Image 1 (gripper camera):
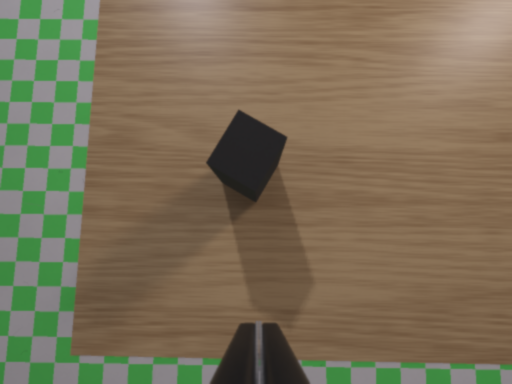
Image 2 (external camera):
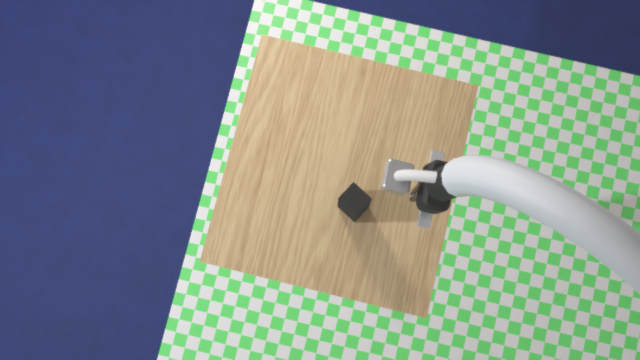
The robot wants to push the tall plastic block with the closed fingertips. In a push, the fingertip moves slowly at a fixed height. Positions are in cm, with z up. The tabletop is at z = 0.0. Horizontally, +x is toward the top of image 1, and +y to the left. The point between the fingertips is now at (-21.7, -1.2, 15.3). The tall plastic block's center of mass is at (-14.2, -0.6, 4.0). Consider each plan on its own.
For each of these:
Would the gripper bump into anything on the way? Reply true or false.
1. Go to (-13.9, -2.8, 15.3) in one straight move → false
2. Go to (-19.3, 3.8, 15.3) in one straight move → false
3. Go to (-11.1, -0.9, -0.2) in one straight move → true
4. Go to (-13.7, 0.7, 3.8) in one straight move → true
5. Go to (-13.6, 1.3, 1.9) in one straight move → true
